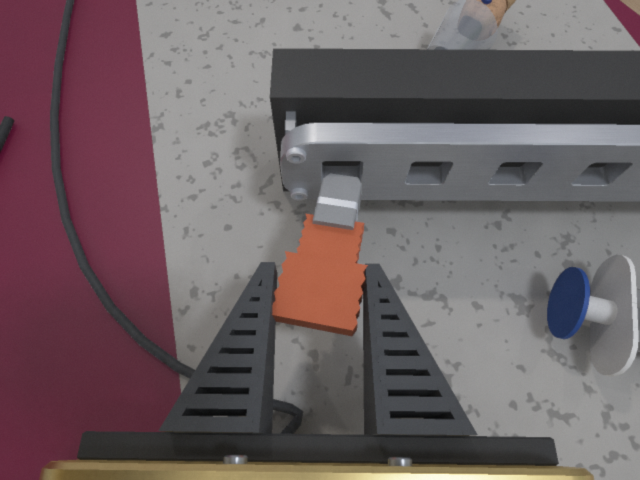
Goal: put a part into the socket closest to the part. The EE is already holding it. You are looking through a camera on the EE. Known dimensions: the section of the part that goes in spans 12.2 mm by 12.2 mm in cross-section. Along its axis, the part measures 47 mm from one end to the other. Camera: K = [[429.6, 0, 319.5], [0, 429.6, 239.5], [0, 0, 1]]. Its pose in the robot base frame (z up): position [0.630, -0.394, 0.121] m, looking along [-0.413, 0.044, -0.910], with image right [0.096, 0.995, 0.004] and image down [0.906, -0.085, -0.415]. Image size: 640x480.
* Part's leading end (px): (343, 183)
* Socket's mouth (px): (341, 173)
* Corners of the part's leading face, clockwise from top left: (328, 173), (358, 177), (358, 193), (329, 189)
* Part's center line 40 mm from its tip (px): (317, 302)
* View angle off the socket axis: 57°
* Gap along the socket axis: 5.0 mm
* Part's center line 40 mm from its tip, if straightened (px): (346, 305)
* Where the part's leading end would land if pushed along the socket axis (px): (343, 170)
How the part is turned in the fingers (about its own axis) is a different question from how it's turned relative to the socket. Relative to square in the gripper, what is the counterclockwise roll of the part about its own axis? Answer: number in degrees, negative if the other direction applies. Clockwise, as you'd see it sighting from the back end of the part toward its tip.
4
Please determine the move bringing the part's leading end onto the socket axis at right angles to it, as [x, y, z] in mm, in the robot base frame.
[0.0, -0.4, -1.5]
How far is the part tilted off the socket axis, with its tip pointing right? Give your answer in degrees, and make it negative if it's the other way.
12
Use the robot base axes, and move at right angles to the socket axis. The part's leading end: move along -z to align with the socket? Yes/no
Yes
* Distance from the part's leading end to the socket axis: 1.6 mm
